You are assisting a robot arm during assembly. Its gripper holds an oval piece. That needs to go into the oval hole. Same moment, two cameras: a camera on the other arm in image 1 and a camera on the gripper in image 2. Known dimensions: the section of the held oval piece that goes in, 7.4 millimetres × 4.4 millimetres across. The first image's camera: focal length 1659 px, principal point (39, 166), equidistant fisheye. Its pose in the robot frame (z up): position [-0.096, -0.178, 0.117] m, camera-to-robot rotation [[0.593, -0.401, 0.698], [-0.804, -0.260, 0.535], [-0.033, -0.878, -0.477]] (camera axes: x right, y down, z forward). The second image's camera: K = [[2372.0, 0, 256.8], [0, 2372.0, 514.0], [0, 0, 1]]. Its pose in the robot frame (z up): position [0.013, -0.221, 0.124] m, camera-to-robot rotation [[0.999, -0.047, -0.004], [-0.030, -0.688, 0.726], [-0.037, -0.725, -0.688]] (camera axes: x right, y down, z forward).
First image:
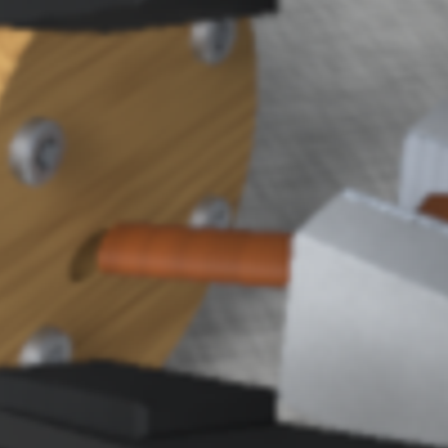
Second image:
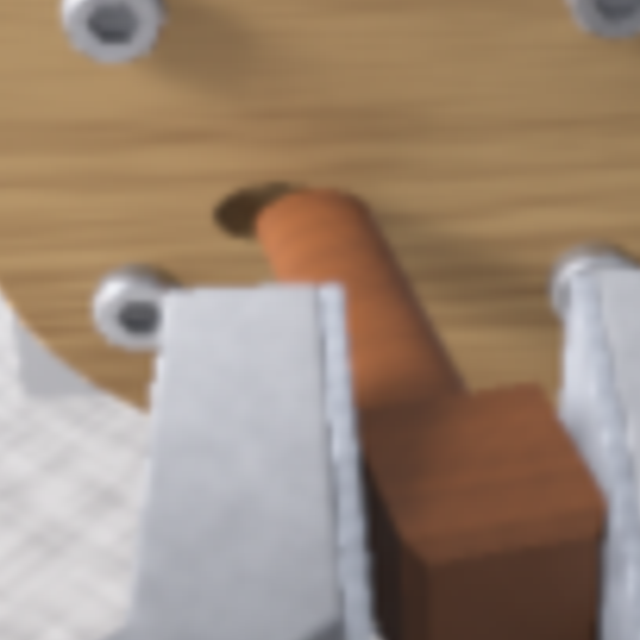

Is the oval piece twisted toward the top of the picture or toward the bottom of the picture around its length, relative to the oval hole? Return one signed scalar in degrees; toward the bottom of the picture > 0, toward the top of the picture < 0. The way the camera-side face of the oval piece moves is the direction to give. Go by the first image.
0

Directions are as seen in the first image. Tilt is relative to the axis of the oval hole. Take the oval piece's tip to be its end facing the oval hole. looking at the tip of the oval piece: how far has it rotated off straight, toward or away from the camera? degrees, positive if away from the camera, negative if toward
-3°

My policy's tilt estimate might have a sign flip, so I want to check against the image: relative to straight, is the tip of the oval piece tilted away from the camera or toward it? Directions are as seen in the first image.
The tip is tilted toward the camera.

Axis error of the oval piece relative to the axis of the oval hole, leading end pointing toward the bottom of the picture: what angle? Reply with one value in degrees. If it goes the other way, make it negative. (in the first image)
13

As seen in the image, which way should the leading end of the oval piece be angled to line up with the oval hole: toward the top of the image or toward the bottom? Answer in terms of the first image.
top

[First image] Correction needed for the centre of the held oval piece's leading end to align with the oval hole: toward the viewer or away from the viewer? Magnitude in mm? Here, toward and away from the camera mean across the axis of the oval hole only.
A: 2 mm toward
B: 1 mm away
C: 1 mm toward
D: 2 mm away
A

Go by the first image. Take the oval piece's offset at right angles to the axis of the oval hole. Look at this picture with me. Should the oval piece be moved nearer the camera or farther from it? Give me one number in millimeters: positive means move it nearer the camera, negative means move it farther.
+2 mm
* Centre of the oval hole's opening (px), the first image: (91, 255)
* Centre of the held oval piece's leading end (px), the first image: (114, 247)
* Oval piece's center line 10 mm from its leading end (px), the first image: (210, 254)
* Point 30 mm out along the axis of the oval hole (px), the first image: (371, 352)
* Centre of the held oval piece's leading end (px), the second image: (313, 220)
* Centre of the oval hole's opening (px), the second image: (273, 213)
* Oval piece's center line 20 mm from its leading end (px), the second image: (393, 380)
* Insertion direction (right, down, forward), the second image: [-0.03, -0.69, 0.73]
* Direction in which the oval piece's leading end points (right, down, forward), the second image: [-0.21, -0.55, 0.81]
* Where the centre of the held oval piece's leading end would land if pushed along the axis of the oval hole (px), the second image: (313, 212)
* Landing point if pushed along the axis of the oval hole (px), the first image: (106, 244)

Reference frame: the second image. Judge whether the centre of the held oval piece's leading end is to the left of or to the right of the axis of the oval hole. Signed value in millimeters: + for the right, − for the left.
3

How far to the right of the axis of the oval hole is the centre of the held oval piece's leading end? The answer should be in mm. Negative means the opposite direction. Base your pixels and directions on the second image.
3
